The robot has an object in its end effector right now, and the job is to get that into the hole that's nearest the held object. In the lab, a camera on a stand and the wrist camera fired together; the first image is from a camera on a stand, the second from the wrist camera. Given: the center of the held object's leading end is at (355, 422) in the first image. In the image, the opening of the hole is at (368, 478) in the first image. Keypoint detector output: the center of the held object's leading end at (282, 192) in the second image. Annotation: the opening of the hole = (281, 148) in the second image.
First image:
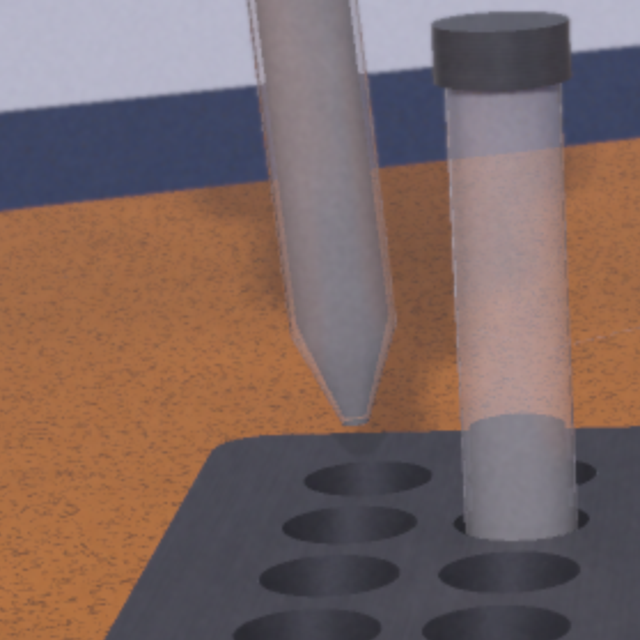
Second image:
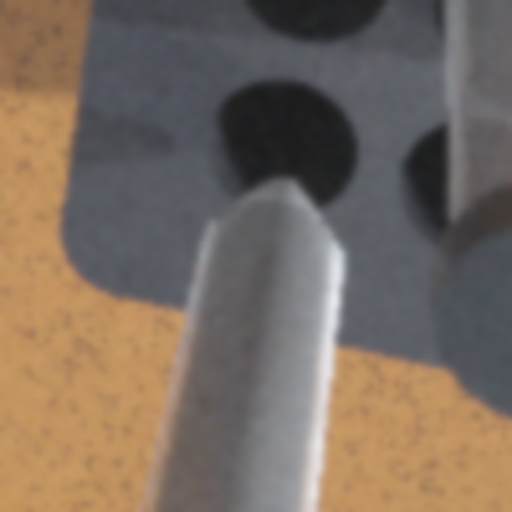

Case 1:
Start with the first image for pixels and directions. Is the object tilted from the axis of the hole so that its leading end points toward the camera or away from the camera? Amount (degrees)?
toward, 1 deg
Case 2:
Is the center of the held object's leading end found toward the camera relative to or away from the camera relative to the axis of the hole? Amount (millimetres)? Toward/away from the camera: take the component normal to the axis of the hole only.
toward, 1 mm
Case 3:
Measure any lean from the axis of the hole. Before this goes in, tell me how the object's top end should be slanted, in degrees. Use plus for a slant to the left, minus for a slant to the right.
-4°
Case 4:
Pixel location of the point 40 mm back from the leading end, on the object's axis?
(306, 37)
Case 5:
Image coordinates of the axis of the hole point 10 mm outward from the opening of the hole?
(363, 383)
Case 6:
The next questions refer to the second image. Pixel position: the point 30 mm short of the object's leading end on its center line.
(243, 421)
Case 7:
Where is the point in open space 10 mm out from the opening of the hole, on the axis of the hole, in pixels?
(272, 202)
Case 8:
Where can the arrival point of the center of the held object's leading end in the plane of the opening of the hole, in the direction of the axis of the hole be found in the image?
(287, 159)
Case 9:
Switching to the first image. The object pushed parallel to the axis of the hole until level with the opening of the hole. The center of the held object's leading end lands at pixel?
(358, 480)
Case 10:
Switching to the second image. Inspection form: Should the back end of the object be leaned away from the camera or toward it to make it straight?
The back end should be leaned 4° toward the camera.
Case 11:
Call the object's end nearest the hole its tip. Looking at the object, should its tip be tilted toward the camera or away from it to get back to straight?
away
